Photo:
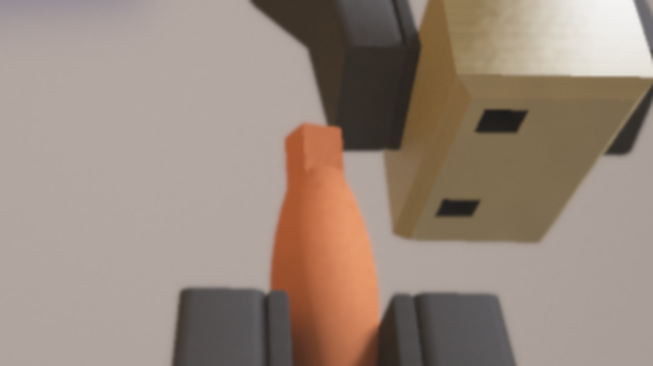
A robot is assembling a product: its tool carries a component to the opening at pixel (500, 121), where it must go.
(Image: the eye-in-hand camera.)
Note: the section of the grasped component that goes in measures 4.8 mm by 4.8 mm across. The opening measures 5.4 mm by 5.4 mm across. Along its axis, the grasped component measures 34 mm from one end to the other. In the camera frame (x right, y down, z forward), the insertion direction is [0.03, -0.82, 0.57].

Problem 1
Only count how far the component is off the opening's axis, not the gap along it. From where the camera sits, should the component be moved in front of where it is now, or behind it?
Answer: behind
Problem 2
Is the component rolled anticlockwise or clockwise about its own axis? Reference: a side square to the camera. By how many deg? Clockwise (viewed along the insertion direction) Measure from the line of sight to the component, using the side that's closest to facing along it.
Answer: Clockwise, 28°
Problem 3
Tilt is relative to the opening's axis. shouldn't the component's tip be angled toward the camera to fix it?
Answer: no
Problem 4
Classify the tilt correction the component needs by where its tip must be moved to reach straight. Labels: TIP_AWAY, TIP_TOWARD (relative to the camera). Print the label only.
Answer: TIP_AWAY
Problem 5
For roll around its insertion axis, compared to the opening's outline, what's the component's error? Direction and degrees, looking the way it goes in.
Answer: Clockwise 20°
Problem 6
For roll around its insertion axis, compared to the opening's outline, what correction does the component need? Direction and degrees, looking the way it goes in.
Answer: Counterclockwise 20°
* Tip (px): x=312, y=132
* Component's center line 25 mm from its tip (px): x=326, y=354
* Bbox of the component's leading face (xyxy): [284, 121, 340, 142]
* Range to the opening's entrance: 12.7 cm
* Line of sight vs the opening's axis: 59°
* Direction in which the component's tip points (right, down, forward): [0.01, -0.91, 0.42]
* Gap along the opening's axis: 6.8 mm
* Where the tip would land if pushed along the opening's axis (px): x=308, y=84
